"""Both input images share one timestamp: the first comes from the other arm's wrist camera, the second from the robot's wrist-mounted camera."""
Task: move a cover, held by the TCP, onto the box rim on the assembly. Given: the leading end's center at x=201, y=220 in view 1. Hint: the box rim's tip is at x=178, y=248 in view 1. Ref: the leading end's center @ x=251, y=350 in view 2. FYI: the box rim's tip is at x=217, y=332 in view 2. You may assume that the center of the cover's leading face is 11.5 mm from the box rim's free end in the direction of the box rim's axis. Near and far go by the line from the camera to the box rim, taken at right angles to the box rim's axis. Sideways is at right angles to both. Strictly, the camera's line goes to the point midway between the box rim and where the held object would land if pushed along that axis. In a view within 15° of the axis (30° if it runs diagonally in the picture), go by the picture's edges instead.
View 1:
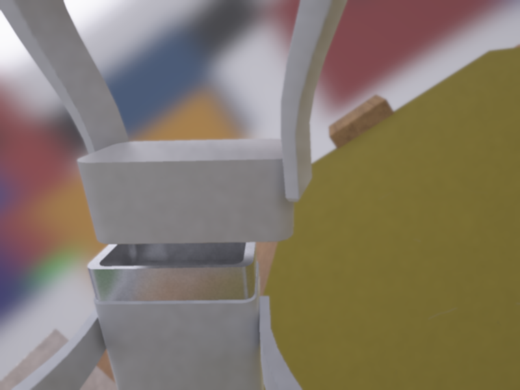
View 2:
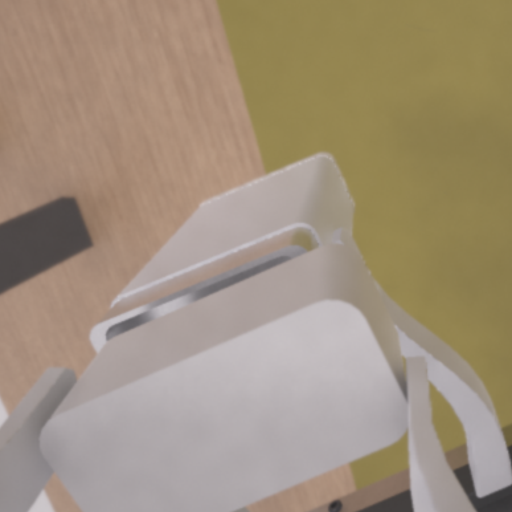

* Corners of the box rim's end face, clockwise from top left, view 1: x=82, y=269, x=120, y=233, x=256, y=231, x=252, y=266
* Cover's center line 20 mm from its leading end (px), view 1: x=195, y=162
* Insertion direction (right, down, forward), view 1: [0.03, 0.95, 0.32]
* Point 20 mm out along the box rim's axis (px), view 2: x=191, y=384
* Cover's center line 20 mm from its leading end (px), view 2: x=232, y=414
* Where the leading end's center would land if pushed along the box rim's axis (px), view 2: x=260, y=323
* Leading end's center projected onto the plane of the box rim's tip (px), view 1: x=205, y=250
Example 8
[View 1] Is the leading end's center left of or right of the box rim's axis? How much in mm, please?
Right, 8.9 mm
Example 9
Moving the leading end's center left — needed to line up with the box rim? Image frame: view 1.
Yes
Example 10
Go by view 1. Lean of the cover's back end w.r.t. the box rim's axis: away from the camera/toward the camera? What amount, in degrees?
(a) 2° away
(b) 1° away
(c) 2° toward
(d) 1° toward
c
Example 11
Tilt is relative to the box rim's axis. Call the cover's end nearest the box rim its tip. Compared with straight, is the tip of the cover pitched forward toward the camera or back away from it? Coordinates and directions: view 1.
The tip is pitched back away from the camera.
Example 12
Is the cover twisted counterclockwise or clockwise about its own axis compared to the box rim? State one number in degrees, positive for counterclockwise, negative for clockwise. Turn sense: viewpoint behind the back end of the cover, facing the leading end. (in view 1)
1
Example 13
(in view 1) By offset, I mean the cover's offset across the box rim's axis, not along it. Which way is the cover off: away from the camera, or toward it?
toward
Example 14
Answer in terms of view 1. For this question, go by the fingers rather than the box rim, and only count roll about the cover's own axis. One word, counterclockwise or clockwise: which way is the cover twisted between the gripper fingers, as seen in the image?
counterclockwise
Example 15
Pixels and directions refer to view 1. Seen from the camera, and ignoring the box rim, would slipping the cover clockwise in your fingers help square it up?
Yes
